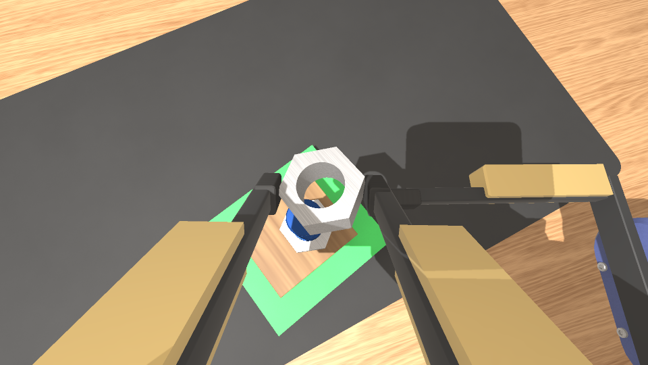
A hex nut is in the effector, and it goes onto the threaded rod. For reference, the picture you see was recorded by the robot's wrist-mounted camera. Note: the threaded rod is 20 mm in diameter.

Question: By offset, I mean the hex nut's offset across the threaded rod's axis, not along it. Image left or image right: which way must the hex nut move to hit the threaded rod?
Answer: Image left
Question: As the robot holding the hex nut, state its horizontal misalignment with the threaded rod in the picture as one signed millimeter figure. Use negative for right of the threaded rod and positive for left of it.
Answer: -10.9 mm
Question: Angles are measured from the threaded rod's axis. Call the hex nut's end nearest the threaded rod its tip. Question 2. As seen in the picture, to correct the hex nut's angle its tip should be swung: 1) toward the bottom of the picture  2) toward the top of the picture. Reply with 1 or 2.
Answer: 2
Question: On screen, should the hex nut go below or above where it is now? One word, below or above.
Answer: below
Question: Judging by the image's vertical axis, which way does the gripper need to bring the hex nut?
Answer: Down
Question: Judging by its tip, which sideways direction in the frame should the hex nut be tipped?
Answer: Left
